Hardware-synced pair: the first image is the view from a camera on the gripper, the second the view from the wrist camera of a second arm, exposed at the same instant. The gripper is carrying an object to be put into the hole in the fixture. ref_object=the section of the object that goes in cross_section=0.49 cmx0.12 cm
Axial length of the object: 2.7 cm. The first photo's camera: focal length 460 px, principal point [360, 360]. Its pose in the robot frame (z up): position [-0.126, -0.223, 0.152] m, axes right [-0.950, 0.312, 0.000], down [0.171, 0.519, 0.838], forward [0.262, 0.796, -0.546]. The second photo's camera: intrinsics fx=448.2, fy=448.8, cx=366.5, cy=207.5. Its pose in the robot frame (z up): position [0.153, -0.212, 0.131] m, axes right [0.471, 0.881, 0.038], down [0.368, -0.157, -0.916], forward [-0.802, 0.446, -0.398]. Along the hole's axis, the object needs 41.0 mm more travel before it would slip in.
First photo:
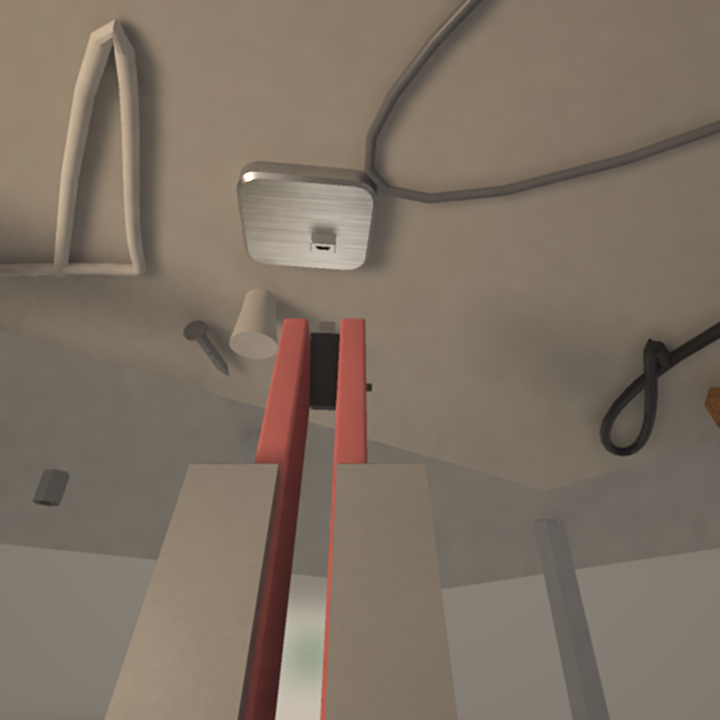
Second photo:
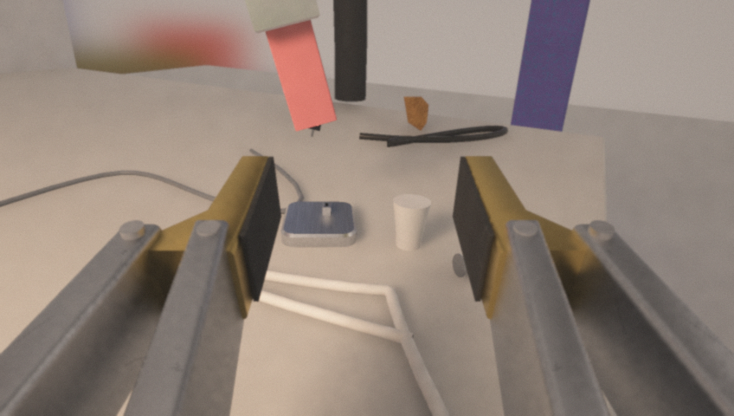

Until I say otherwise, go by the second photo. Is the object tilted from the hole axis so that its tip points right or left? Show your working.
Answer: Tip at [311, 136]
10 mm back along its center line: [315, 119]
If it were straight, that would be at [311, 118]
The difference has a component of 4.2 px right
At about 1.8 px/mm, that's 4.2 / 1.8 = 2.3 mm
Its back end leans asin(2.3 / 10) = 13° that way, so its tip points left
Answer: Left
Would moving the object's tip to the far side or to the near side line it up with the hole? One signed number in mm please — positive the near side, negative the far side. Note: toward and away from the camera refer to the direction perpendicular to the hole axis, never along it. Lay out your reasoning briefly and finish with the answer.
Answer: The second photo: tip at [311, 136], hole at [326, 204]
The first photo: tip at [327, 322], hole at [323, 248]
Let g be the gap along the axis, d the offset away from the second photo's camera, and s the offset to the right in the second photo
s ≈ -8.5 mm
In the second photo it looks 38.9 mm out along the axis: 0.92 g + 0.39 d + 0.01 s = 38.9
In the first photo it looks 2.8 mm across the axis (right is positive): 1.0 d + 0.04 s = 2.8
Solving: g = 41.0 mm, d = 3.1 mm
Answer: 3.1
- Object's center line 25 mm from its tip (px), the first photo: [323, 401]
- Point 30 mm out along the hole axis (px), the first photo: [319, 311]
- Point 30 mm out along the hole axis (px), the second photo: [326, 156]
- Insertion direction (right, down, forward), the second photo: [-0.04, 0.92, 0.40]
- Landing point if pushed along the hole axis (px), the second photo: [312, 202]
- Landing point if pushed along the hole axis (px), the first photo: [332, 230]
